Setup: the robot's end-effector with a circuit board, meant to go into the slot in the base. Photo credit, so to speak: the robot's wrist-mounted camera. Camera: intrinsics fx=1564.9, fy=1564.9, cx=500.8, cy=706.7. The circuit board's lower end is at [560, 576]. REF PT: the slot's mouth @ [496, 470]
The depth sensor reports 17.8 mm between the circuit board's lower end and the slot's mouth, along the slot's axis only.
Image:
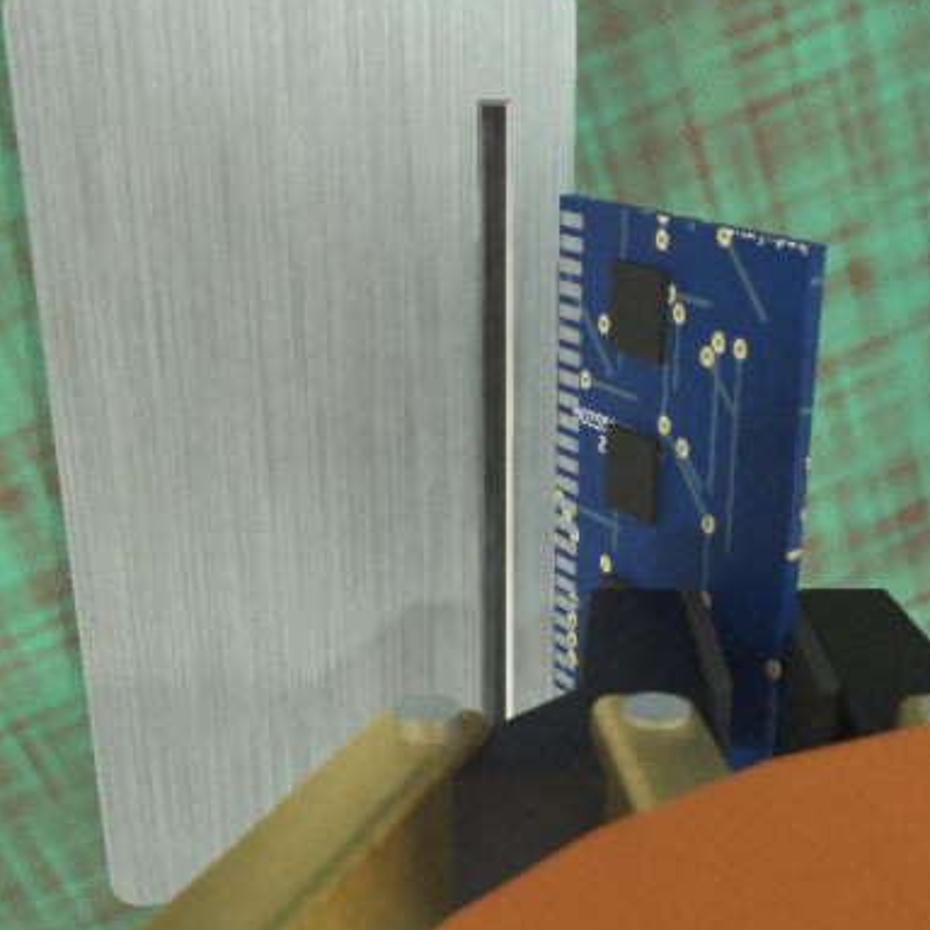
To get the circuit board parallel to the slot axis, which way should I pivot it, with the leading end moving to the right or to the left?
right
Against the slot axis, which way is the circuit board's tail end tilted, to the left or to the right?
right
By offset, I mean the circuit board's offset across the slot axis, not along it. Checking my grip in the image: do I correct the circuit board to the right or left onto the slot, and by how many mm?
Left, 2 mm
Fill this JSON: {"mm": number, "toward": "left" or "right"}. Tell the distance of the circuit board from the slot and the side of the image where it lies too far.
{"mm": 2, "toward": "right"}
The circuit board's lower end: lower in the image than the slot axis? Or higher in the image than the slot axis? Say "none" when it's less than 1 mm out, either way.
lower
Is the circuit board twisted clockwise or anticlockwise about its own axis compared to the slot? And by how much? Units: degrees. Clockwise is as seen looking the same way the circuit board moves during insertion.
0°
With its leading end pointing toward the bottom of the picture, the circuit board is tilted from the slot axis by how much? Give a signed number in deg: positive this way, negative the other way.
0
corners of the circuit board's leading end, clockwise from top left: [558, 211], [573, 210], [562, 876], [549, 880]
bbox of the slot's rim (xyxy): [483, 113, 507, 769]
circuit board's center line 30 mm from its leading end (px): [751, 684]
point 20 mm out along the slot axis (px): [543, 530]
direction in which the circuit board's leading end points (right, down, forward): [-0.50, -0.37, 0.78]
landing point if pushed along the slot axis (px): [517, 520]
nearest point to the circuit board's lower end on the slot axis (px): [537, 523]
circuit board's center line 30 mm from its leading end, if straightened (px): [656, 702]
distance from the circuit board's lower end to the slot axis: 6 mm
